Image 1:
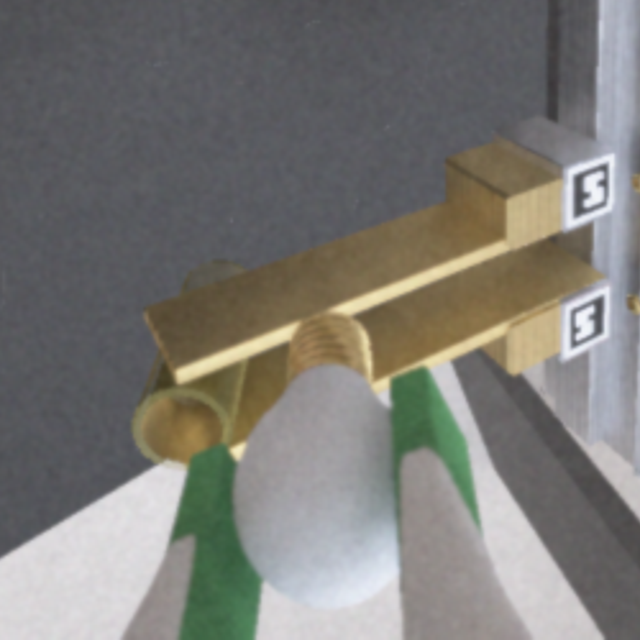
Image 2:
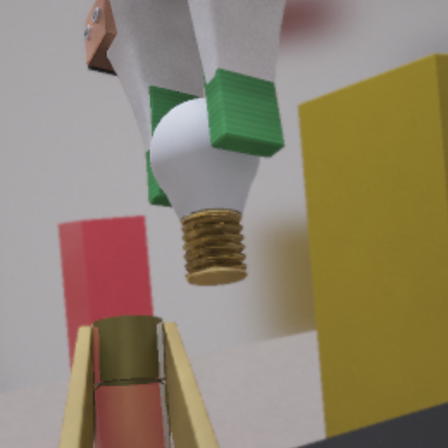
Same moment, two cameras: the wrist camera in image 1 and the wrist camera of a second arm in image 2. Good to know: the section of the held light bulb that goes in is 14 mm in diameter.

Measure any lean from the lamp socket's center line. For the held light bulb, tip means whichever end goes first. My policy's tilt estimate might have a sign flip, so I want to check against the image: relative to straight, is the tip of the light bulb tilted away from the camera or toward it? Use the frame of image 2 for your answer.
The tip is tilted away from the camera.
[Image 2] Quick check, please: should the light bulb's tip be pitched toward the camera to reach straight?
Yes
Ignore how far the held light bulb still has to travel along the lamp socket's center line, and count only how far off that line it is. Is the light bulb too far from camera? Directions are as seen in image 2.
No
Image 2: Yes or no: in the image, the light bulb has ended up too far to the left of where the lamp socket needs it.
No
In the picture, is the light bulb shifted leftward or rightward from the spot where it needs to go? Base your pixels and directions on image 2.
It's shifted rightward.
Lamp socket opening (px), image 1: (182,430)
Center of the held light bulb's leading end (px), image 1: (329,343)
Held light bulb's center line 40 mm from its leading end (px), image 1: (329,558)
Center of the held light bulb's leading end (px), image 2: (217,279)
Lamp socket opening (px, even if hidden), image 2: (127,322)
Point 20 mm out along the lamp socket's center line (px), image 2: (124,249)
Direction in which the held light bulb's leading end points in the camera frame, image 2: [0.07, 0.95, -0.32]
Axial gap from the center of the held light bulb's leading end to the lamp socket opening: 3 mm
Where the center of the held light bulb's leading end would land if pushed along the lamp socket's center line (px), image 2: (218,292)
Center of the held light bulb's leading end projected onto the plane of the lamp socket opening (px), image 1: (329,332)
